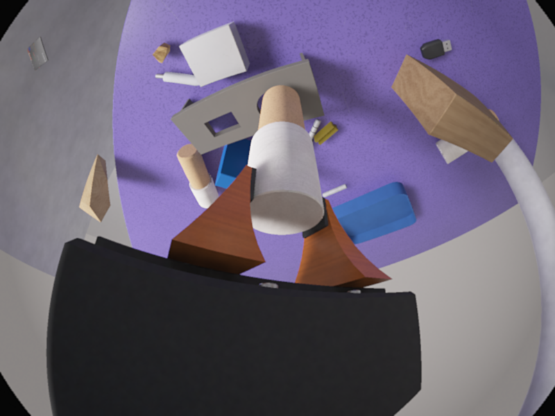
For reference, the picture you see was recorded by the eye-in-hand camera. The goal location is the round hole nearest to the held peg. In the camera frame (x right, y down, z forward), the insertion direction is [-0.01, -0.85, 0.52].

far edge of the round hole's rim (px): (274, 120)
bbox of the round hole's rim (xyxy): [256, 90, 292, 120]
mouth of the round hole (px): (274, 106)
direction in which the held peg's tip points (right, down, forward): [-0.01, -0.82, 0.57]
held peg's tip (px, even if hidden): (281, 100)

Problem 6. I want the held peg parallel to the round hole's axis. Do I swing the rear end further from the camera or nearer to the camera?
further

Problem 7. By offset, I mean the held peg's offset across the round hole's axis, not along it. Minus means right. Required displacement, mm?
6 mm

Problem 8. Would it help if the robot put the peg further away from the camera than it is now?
Yes

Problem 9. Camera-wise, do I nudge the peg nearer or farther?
farther
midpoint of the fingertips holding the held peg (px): (281, 192)
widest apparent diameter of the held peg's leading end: 32 px
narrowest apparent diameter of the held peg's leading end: 27 px
